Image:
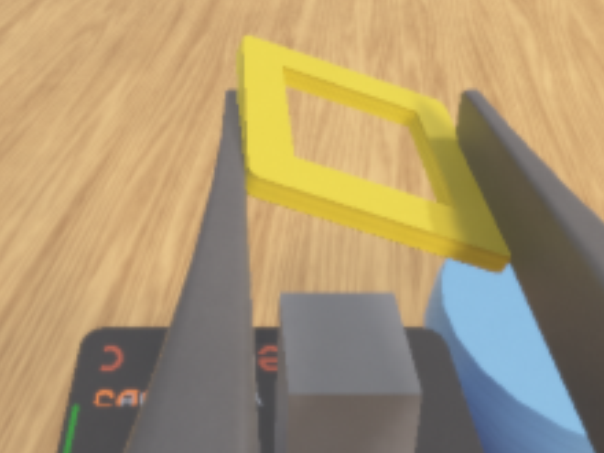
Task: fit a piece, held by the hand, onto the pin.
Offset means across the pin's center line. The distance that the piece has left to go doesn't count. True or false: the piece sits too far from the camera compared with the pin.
True
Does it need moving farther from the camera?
No.
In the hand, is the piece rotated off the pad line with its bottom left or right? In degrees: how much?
Hard to tell from this view: somewhere between 44° left and 14° left. I'd look again from closer, or from another side.
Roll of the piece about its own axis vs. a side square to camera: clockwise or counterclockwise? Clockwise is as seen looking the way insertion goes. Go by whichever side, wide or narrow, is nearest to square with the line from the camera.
Counterclockwise
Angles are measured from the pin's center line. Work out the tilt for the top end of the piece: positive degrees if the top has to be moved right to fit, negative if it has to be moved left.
-21°
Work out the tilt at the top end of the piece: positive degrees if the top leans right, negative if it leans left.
+21°
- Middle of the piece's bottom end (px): (353,148)
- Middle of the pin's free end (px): (345,339)
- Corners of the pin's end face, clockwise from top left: (279,292), (394,292), (422,393), (288,393)
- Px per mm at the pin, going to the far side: 4.1
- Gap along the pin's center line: 38.6 mm
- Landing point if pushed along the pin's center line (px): (341,312)
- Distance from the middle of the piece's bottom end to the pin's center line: 6.7 mm
